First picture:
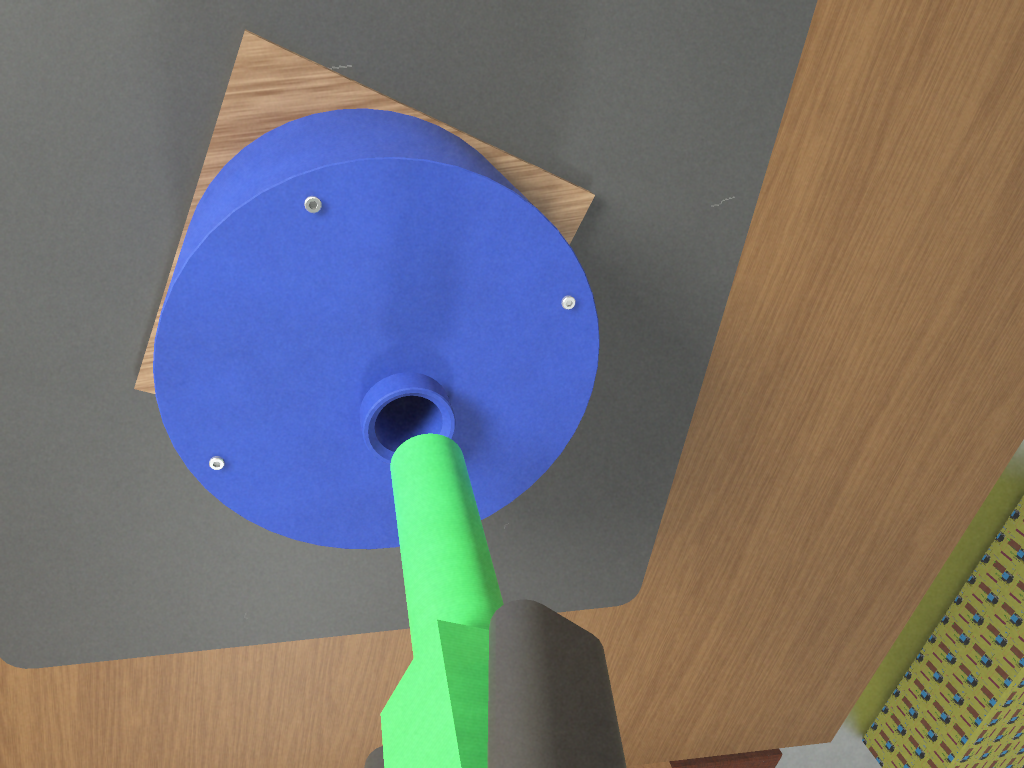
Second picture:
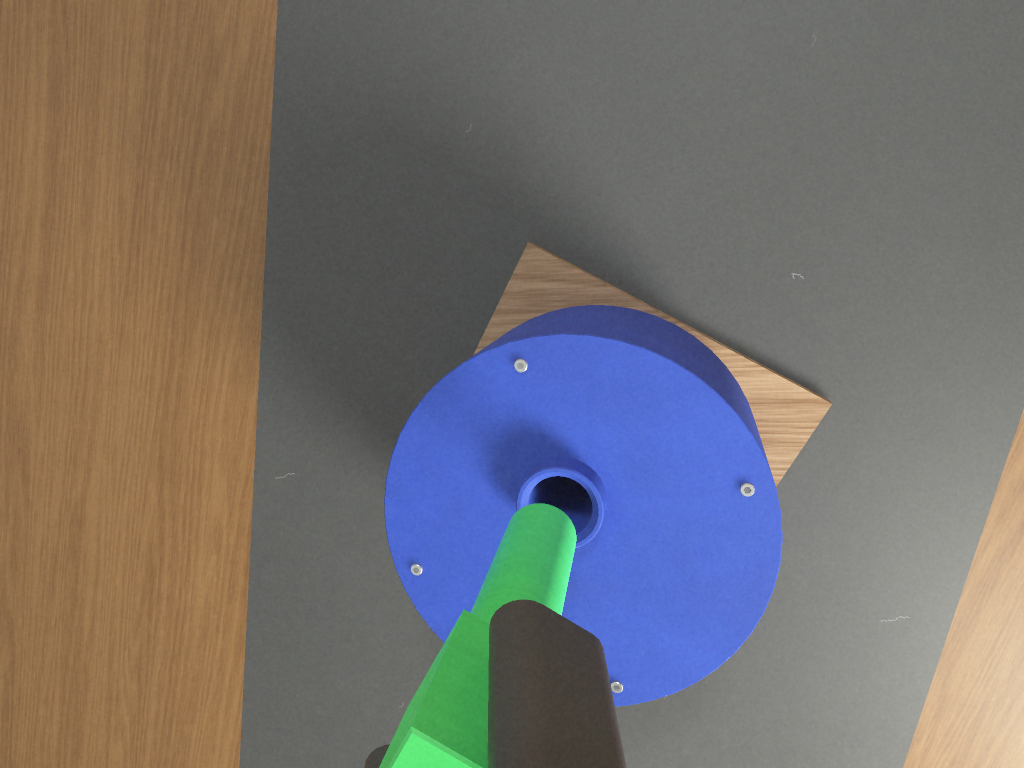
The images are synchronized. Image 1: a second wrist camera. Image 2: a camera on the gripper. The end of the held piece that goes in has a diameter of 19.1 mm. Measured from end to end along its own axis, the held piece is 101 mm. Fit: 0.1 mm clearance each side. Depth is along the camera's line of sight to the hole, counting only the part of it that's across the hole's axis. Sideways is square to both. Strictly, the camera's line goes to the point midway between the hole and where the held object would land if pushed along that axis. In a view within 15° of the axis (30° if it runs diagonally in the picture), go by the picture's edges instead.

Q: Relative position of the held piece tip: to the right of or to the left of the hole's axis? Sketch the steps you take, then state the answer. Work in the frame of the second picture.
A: Tip at x=542, y=532, hole at x=559, y=509
Gap along the axis ≈ 16.3 mm
Pushed straight in, it lands at x=552, y=510
Its miss has a component of 5.5 px left
Scale that way ≈ 3.41 px/mm
Offset = 5.5 / 3.41 = 1.6 mm
Answer: Left

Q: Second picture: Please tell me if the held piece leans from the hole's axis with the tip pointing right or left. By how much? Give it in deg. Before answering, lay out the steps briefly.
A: Tip at x=542, y=532
50 mm back along its center line: x=510, y=634
If it were straight, that would be at x=497, y=632
The difference has a component of 13.0 px right
At about 4.8 px/mm, that's 13.0 / 4.8 = 2.7 mm
Its tail end leans asin(2.7 / 50) = 3° that way, so its tip points left
Answer: Left, 3 degrees

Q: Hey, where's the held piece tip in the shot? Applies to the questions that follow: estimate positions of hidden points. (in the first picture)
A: x=426, y=459

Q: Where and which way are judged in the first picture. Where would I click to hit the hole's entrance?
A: x=410, y=429

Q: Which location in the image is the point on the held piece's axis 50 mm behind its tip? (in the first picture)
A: x=454, y=600

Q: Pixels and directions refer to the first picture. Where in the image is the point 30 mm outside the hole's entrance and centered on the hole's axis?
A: x=428, y=494

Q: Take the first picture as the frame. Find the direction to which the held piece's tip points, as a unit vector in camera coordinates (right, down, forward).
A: [-0.21, -0.49, 0.85]

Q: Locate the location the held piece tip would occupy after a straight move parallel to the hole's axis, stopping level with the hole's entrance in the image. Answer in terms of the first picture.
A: x=416, y=426
